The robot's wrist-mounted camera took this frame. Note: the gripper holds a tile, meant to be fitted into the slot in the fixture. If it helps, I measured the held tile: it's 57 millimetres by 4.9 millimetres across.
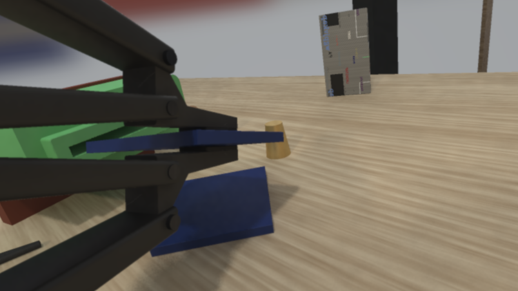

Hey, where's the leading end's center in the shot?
[144, 145]

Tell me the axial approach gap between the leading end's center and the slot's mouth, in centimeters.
3.2 cm

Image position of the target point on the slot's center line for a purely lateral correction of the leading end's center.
[159, 133]

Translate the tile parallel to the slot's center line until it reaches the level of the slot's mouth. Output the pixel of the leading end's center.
[106, 143]

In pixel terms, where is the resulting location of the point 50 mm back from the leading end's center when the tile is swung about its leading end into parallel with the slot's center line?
[221, 150]

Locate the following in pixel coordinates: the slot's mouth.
[121, 132]

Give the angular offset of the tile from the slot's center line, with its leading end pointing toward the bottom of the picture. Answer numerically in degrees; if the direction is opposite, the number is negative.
+5

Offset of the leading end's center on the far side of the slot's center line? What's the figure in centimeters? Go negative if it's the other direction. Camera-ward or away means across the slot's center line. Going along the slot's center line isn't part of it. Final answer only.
-0.8

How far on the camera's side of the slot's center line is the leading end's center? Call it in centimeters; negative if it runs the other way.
+0.8

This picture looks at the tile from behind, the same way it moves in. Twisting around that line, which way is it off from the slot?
Clockwise.

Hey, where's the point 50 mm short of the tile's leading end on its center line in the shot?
[218, 139]

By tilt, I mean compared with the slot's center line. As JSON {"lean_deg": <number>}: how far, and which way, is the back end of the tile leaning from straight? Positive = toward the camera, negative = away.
{"lean_deg": 2}

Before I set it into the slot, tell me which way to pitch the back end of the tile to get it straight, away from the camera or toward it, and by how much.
Away from the camera by 2°

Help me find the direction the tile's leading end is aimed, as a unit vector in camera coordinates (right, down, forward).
[-0.87, 0.06, 0.49]

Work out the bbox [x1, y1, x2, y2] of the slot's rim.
[68, 113, 160, 157]

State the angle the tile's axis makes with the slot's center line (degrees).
6 deg
